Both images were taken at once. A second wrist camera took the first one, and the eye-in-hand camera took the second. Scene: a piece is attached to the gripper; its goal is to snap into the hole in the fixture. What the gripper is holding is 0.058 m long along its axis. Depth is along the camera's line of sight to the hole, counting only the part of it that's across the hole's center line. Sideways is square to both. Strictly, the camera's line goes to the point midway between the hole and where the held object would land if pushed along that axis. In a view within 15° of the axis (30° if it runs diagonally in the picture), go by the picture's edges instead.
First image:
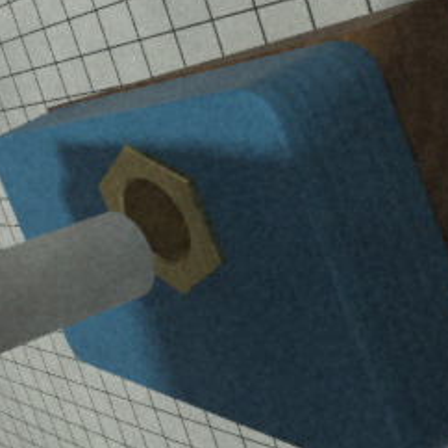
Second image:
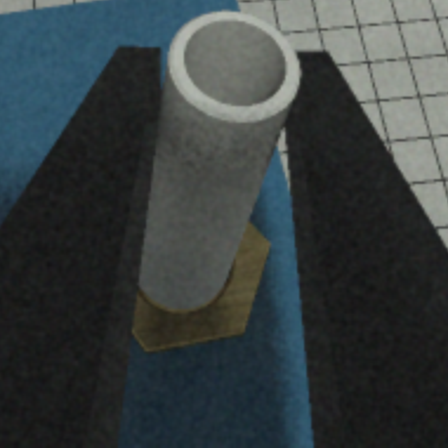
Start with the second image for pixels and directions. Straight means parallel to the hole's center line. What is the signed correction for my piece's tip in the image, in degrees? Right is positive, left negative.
8°
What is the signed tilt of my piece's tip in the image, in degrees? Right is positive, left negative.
-8°
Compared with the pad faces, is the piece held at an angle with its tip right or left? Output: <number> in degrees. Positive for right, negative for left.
-8
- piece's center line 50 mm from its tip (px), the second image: x=225, y=96
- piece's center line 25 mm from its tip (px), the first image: x=18, y=293
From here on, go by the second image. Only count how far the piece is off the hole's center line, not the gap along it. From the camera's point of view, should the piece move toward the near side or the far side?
Toward the far side.
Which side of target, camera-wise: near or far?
Near.
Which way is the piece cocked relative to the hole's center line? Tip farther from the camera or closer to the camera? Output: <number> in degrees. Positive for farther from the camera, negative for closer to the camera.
1
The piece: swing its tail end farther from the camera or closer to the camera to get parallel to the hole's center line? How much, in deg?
farther, 1°
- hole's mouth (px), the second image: x=181, y=258
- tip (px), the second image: x=180, y=257
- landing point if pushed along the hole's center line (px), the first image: x=172, y=225
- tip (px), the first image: x=123, y=253
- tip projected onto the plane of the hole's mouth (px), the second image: x=181, y=289
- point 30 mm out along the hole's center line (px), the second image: x=177, y=178
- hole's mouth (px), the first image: x=152, y=221
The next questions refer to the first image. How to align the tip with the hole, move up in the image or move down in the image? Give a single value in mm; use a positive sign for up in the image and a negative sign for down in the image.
3
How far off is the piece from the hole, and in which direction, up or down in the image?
3 mm down
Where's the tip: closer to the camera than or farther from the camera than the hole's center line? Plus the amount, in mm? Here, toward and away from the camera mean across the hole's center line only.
closer, 5 mm
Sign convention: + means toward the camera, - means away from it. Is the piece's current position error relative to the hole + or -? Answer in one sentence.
The error is +.
